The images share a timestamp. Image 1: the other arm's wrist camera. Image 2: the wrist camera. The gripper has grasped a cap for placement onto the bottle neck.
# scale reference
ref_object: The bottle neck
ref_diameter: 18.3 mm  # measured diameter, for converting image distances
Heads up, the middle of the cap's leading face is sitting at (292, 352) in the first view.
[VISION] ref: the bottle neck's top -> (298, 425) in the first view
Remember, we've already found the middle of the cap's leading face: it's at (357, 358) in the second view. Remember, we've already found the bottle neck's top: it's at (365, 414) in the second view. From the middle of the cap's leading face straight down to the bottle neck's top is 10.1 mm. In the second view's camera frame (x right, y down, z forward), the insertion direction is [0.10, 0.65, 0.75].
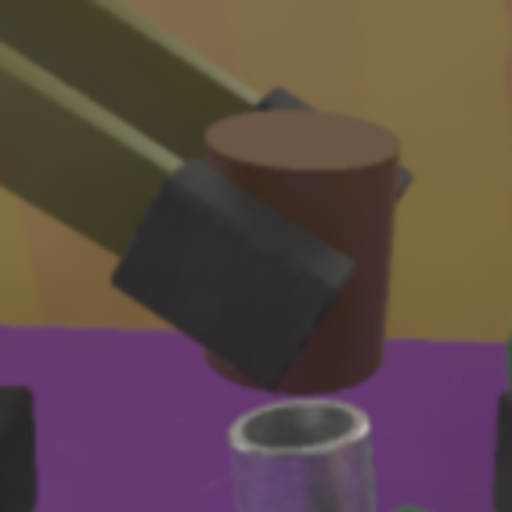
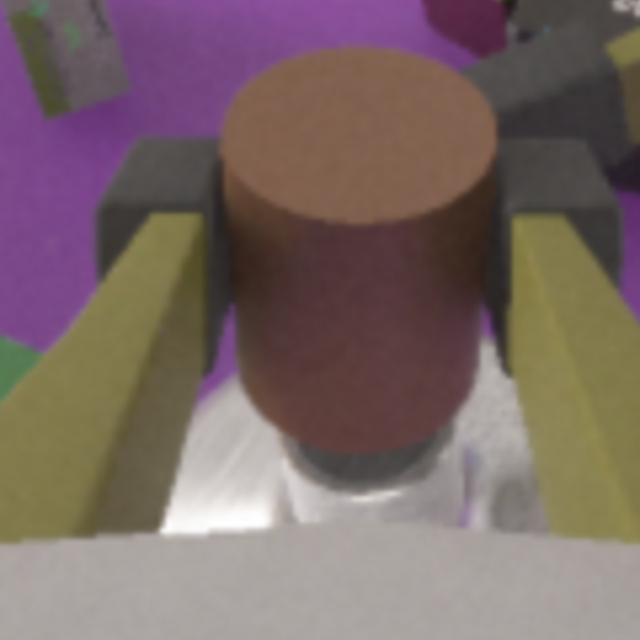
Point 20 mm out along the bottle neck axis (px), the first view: (283, 277)
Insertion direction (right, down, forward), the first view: [0.10, 0.94, 0.33]
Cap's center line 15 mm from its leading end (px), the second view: (358, 244)
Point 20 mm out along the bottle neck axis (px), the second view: (346, 302)
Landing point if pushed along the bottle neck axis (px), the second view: (366, 412)
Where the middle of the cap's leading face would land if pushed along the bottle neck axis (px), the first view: (300, 425)
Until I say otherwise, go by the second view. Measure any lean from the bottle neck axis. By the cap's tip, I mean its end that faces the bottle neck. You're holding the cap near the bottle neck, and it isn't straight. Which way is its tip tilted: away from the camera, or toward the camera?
toward
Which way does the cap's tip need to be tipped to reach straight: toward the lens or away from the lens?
Away from the lens, by 9°.
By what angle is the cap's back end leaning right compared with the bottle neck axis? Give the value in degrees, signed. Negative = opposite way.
7
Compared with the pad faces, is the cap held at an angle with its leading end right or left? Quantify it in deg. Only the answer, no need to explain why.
0 deg
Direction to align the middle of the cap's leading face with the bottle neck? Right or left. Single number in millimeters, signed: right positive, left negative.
-0.2
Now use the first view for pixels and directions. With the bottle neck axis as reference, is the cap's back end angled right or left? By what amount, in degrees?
8 deg right
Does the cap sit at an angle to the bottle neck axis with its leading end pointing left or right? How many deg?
8 deg left
